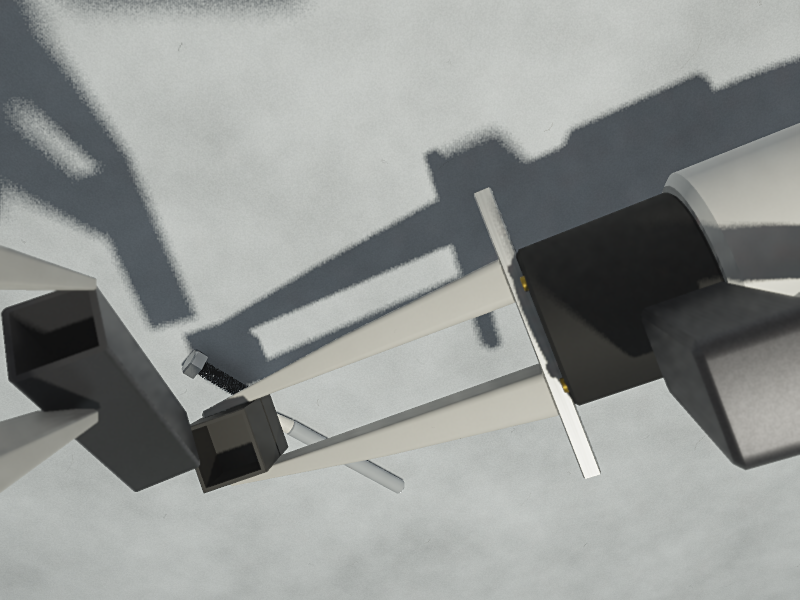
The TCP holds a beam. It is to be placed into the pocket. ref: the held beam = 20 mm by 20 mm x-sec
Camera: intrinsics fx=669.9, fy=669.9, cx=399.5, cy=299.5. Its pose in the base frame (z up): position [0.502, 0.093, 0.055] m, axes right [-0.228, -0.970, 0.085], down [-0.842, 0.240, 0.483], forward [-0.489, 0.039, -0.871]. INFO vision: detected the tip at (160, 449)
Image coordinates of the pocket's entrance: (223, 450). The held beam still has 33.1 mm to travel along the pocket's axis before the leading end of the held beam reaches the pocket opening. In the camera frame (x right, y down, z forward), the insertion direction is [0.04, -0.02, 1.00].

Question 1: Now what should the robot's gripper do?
Swing the beam's rear end 35 degrees toward the bottom of the picture, pivoting on its tip. Roll it 5 degrees clockwise, as seen from its rear end. Shift the beam 9 mm to the right and 8 mm toward the bottom of the picture. Then push it straight in.
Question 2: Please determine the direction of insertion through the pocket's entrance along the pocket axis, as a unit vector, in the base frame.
[-0.48, 0.00, -0.88]
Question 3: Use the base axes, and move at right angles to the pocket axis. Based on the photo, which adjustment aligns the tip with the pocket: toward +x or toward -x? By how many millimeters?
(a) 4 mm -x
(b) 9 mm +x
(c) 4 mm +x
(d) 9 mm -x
d
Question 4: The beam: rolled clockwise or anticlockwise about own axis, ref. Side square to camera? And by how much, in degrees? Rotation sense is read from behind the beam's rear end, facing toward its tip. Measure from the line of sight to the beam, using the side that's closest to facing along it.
Clockwise, 23 degrees
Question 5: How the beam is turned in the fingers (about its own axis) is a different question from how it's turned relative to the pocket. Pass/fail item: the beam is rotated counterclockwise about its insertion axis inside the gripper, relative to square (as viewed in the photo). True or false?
True
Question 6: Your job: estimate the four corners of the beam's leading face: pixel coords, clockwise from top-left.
(120, 433), (185, 408), (201, 466), (133, 493)
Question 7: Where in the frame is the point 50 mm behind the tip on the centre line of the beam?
(90, 370)
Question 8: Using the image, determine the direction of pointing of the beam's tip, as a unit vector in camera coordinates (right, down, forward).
[0.03, 0.56, 0.83]
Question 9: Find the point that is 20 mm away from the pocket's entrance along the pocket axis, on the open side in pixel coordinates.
(204, 466)
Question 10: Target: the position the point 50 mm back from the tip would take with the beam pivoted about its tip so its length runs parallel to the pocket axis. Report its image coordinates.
(71, 503)
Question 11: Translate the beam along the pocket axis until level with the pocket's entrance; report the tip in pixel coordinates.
(197, 426)
